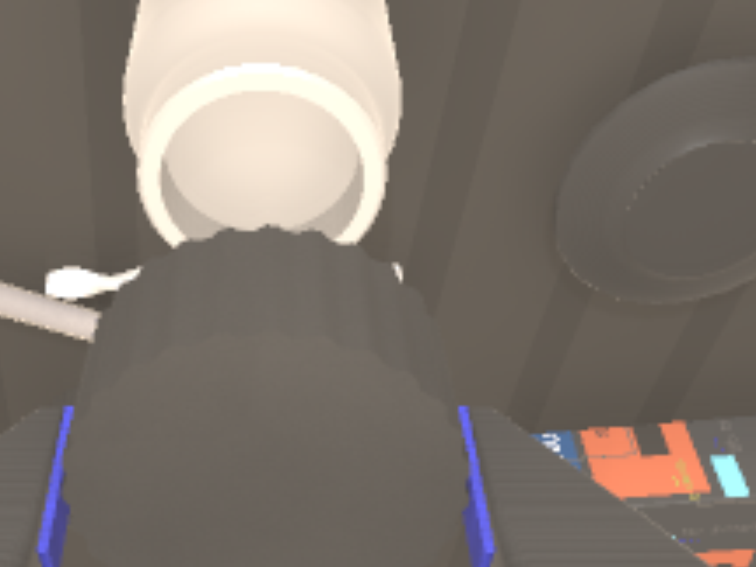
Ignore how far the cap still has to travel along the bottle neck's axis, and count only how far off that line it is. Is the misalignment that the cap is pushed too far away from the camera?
Yes

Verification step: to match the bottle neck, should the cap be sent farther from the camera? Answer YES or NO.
NO

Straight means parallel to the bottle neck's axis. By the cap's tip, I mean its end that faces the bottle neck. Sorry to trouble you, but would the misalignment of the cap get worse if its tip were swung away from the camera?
Yes
